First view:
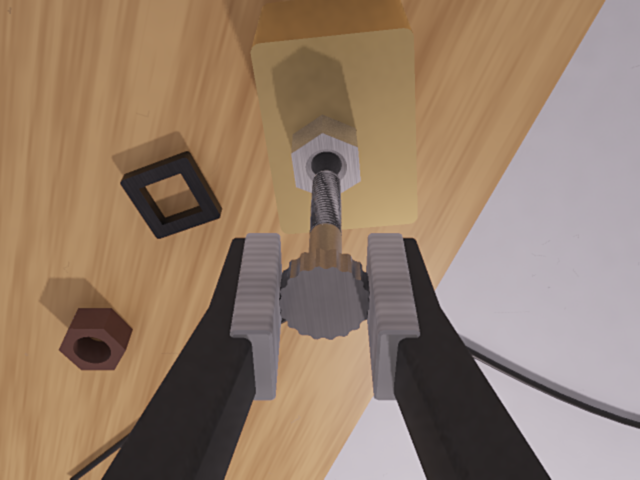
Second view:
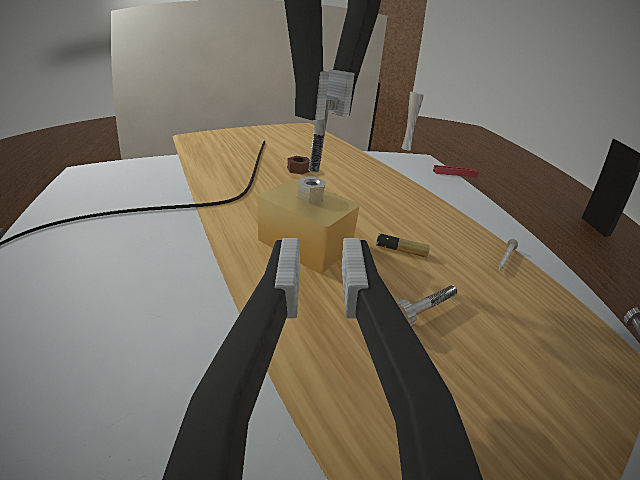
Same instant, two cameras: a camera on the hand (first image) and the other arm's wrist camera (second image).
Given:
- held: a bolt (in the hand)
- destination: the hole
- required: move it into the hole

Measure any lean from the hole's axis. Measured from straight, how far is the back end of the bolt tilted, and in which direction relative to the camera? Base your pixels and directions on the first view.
2.9°, toward the camera
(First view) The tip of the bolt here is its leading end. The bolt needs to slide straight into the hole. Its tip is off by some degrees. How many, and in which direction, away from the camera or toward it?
2.9 degrees, away from the camera.
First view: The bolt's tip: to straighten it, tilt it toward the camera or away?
Toward, by 2.9°.
